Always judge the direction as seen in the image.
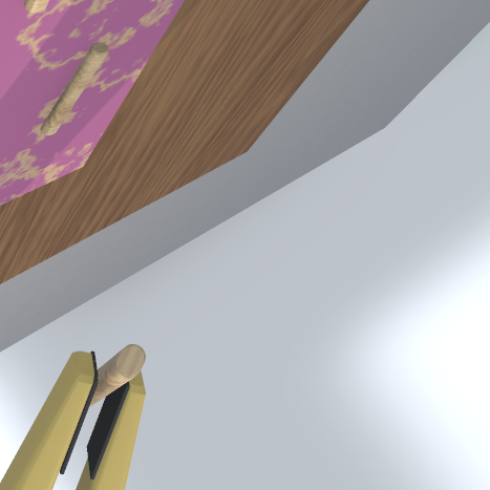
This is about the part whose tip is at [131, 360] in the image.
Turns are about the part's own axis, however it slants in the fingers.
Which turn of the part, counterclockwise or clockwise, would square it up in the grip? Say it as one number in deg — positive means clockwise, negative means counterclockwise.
-17.1
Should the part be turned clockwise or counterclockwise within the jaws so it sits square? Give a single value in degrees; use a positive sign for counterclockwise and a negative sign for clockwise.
17.1
